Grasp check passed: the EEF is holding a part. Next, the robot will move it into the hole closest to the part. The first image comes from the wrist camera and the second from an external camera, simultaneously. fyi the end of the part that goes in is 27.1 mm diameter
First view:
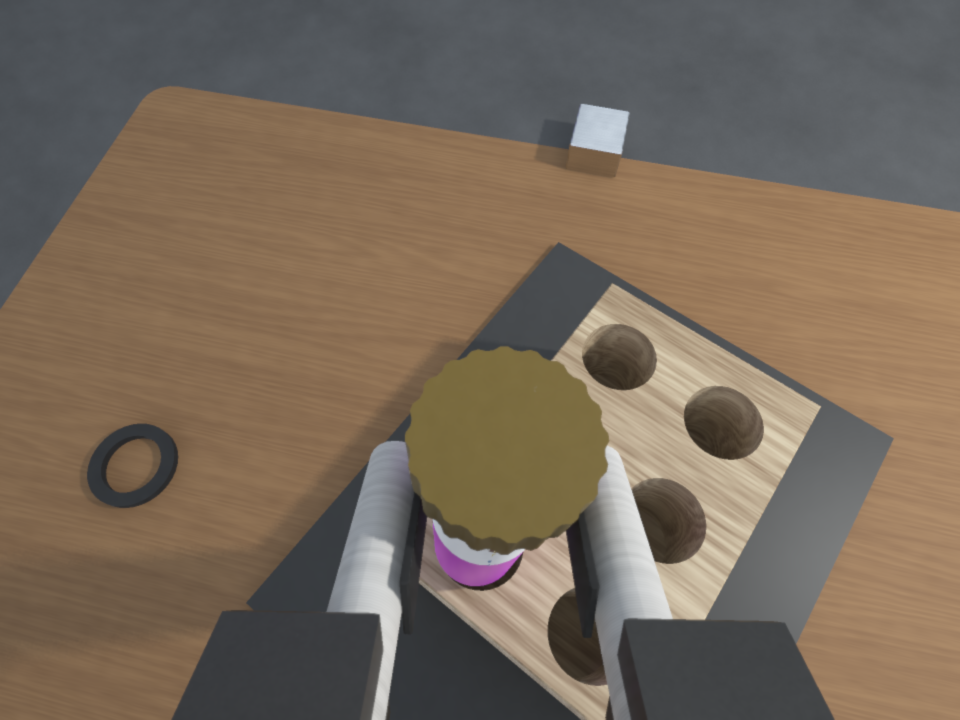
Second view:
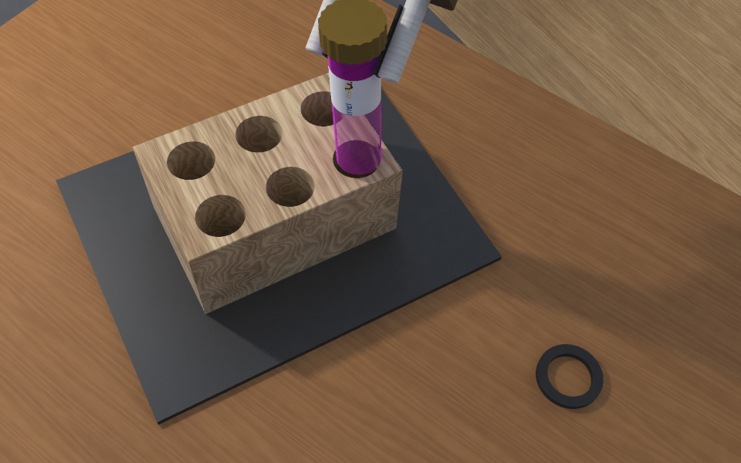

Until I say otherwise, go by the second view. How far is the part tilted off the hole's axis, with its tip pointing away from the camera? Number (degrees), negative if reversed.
-1
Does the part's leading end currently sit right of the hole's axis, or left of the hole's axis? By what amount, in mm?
1.4 mm right
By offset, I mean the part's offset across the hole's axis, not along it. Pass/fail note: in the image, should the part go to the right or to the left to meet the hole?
To the left
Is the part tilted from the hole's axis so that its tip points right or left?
right
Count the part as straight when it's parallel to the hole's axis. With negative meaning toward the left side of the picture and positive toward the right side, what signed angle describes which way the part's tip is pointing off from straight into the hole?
+3°
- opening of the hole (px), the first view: (480, 544)
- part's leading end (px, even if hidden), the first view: (475, 542)
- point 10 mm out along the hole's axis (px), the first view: (480, 539)
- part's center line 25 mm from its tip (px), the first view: (479, 528)
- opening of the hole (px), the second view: (356, 158)
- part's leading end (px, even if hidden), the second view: (359, 157)
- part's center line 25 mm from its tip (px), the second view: (357, 130)
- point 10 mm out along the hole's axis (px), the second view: (356, 148)
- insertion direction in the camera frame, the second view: [-0.03, 0.53, 0.85]
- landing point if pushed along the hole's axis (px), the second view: (358, 160)
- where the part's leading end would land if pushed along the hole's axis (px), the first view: (475, 543)
